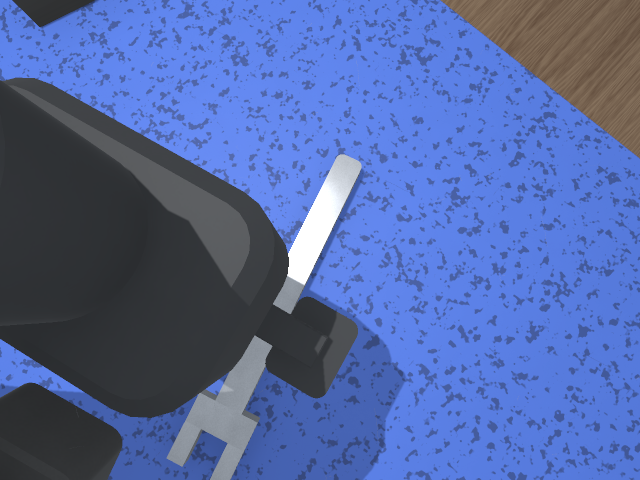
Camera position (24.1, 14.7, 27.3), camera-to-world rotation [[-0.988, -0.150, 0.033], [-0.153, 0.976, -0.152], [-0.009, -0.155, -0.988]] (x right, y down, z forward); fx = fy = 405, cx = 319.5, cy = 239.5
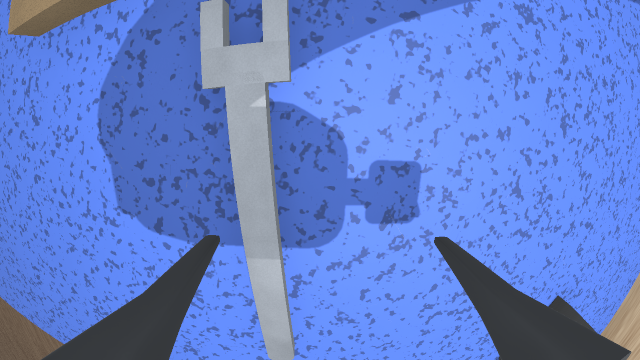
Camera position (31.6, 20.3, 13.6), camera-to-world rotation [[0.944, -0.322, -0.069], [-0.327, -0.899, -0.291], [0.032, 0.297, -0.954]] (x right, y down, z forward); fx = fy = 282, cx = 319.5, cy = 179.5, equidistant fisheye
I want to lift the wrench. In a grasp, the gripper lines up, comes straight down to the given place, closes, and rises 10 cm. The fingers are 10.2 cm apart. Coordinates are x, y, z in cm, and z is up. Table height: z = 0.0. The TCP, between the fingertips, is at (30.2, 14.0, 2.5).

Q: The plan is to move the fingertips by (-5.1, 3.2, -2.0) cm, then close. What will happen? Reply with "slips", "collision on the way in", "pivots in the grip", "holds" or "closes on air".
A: holds

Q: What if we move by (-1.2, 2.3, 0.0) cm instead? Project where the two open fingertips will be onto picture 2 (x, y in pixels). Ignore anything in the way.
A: (177, 203) and (402, 208)

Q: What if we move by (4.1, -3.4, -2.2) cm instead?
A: (325, 249) and (484, 243)

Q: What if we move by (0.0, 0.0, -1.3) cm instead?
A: (226, 226) and (425, 228)
